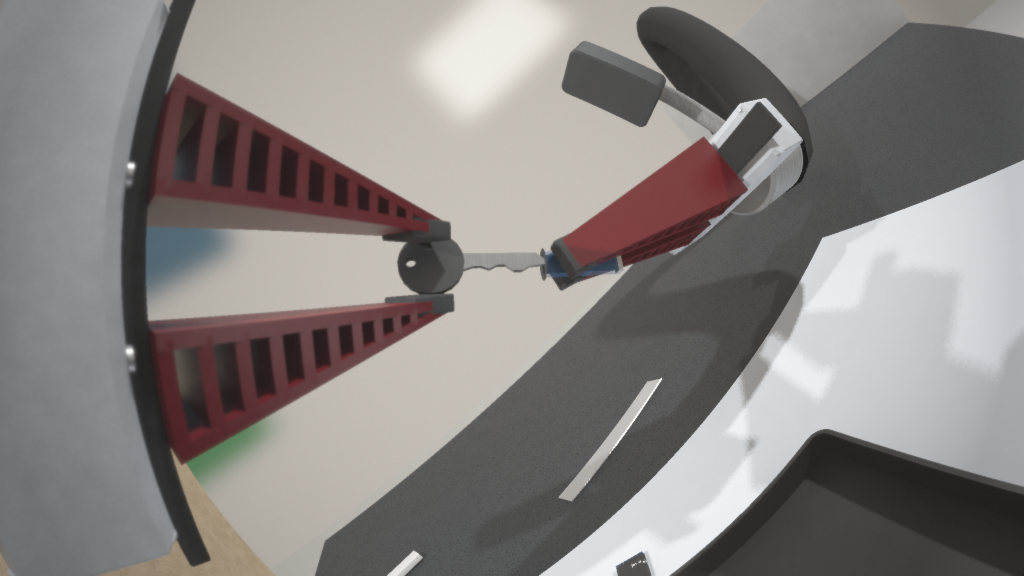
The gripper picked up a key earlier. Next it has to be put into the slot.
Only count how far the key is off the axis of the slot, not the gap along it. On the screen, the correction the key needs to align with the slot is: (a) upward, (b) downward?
(b) downward
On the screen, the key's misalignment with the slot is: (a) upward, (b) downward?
(a) upward
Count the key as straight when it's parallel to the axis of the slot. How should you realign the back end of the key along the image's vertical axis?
Tilt it down
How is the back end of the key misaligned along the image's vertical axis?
Tilted up
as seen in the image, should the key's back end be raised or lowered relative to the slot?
it should be lowered.
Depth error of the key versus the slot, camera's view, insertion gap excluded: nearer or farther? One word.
nearer
